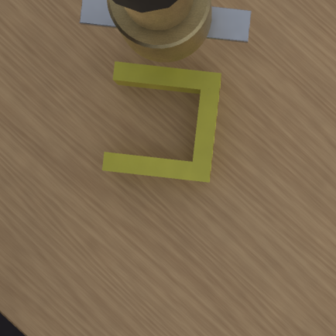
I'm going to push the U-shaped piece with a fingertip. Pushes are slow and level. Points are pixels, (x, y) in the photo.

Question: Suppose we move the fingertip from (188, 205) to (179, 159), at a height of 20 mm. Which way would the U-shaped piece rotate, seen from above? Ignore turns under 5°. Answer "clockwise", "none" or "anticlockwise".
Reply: none
